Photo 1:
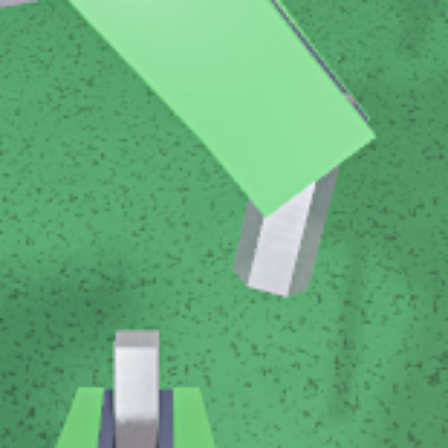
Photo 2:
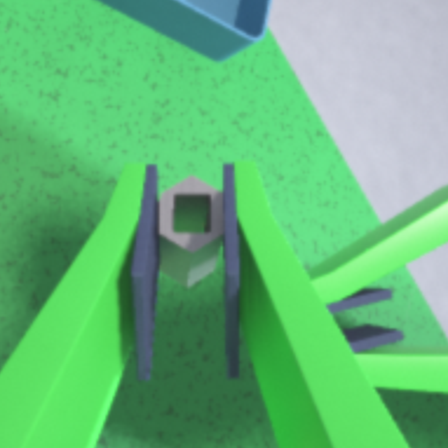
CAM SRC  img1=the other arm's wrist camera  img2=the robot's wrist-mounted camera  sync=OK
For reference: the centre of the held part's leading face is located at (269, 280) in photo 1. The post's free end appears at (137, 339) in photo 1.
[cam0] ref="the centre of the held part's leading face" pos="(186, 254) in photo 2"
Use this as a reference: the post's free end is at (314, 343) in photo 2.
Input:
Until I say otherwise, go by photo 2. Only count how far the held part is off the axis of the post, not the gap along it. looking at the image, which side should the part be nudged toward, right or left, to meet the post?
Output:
right
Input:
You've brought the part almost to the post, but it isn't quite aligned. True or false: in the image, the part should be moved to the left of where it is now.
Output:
False
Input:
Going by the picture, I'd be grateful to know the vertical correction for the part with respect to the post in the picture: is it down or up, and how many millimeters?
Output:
Down, 16.9 mm
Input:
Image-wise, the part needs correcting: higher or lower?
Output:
Lower
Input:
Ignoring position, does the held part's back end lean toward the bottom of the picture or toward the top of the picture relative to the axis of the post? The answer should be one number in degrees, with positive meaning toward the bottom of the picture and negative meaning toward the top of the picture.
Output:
-12.5
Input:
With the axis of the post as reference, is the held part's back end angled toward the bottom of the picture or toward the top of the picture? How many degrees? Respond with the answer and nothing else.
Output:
up, 12.5°
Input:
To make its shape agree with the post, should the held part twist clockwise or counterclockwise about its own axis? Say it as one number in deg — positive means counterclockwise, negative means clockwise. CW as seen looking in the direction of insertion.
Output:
10.3
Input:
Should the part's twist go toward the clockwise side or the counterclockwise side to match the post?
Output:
counterclockwise
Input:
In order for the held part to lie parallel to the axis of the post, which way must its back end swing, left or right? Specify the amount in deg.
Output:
left, 2.6°
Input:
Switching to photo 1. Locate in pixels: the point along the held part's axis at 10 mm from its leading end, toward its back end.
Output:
(282, 225)
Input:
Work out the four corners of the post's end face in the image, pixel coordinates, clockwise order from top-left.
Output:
(116, 331), (159, 331), (158, 347), (113, 347)
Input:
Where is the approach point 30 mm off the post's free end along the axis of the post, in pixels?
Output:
(136, 134)
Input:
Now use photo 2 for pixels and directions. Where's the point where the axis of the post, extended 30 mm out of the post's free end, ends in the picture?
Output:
(338, 367)
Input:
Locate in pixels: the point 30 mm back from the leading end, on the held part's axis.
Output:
(191, 218)
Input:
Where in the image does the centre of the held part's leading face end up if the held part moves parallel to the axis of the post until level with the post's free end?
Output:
(187, 254)
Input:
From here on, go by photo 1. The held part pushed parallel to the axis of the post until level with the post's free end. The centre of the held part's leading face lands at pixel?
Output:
(269, 288)
